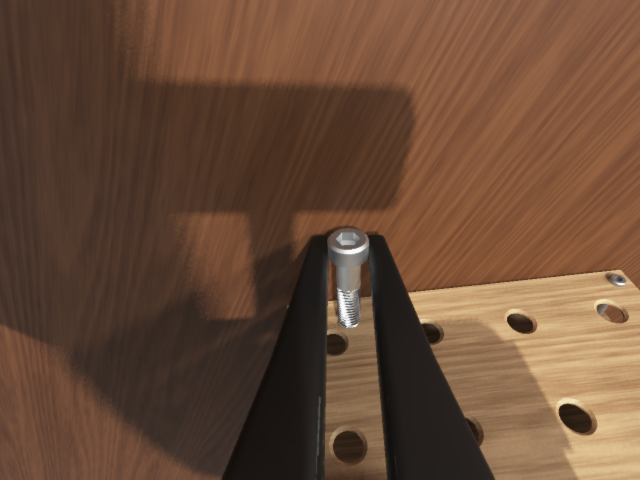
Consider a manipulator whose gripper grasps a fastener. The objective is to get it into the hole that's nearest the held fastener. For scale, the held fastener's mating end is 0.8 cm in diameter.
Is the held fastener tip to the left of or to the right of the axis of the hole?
right

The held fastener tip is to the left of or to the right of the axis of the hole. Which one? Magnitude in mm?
right, 5.6 mm

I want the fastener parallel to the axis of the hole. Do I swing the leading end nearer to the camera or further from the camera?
further

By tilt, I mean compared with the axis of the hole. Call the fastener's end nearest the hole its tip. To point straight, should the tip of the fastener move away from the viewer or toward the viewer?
away

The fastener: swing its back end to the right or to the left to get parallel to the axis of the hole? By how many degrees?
right, 1.1°

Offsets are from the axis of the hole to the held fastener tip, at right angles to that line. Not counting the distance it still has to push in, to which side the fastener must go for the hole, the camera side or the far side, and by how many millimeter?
To the camera side, 6.6 mm.

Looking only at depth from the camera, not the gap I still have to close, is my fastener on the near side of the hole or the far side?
It's on the far side.
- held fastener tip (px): [348, 320]
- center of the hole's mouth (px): [332, 342]
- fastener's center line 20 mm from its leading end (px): [348, 278]
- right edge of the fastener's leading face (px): [359, 320]
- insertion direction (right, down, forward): [0.04, 0.73, 0.68]

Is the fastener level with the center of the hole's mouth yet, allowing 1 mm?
no
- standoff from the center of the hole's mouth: 3.8 mm
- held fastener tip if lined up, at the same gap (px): [332, 336]
